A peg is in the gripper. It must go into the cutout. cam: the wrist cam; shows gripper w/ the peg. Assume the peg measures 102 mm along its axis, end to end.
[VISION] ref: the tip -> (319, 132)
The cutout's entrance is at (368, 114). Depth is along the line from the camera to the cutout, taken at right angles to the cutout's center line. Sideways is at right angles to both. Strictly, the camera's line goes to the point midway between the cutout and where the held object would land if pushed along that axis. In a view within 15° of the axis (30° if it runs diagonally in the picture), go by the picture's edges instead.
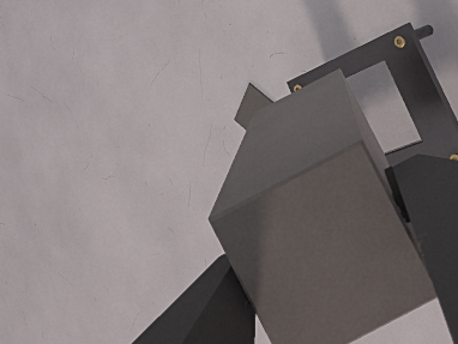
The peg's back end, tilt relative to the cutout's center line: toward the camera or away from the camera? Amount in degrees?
toward, 32°
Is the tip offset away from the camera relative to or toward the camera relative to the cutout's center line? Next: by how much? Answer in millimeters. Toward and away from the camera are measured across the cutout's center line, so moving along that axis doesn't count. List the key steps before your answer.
Tip at (319, 132), cutout at (368, 114)
Gap along the axis ≈ 43.9 mm
Pushed straight in, it lands at (375, 102)
Its miss has a component of 11.2 px toward the camera
Scale that way ≈ 1.96 px/mm
Offset = 11.2 / 1.96 = 5.7 mm
Final answer: toward, 5.7 mm
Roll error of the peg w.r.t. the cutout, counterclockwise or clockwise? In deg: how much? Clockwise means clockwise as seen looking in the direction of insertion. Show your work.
Across its tip, its midline runs from (278, 154) to (360, 111)
Matched to the cutout, that would run from (278, 154) to (360, 111)
So it's rolled about 0°
Final answer: 0°
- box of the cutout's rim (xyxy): [321, 60, 421, 165]
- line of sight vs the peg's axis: 14°
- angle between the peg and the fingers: 0°
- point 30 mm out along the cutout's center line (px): (332, 134)
